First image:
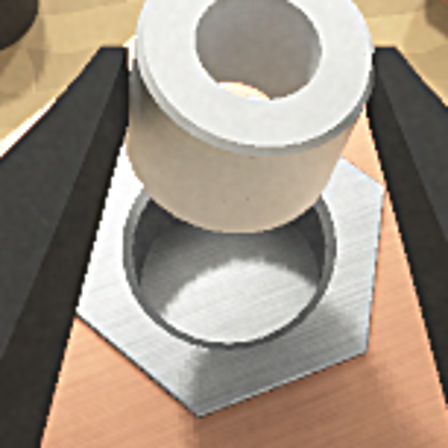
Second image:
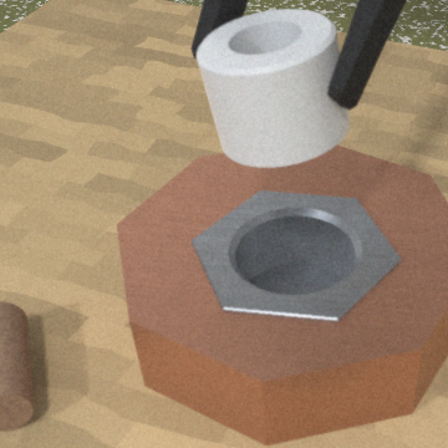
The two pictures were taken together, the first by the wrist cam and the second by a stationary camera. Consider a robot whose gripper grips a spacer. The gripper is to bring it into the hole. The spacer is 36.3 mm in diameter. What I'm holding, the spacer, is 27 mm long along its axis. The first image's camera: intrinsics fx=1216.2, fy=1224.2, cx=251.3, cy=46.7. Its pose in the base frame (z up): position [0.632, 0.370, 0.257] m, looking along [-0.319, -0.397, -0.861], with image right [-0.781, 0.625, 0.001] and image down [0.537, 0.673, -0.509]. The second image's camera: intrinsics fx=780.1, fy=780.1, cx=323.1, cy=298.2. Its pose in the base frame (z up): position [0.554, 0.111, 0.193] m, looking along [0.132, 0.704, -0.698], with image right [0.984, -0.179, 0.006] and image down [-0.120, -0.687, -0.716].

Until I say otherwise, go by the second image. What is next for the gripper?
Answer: Tilt the spacer's rear end 9 degrees right and 3 degrees toward the camera, pivoting on its bottom. Shift the spacer 2.0 mm right and 1.3 mm away from the camera. Then slide it straight in.
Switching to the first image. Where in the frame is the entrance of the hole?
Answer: (228, 243)
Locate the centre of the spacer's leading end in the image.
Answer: (231, 132)
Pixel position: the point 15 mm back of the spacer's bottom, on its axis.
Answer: (245, 86)
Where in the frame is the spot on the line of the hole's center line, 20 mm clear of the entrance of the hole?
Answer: (227, 202)
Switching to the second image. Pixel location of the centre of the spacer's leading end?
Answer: (285, 130)
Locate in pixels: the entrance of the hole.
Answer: (295, 248)
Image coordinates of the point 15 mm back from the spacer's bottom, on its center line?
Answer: (274, 81)
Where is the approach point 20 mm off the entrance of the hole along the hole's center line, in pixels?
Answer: (294, 197)
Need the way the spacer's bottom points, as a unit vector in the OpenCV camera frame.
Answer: [0.16, 0.73, 0.66]
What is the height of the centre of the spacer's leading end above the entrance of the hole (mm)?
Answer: 44.1 mm
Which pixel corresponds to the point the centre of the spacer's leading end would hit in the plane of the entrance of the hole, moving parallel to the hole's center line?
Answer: (289, 251)
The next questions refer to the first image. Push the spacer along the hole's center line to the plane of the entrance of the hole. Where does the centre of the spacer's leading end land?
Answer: (234, 233)
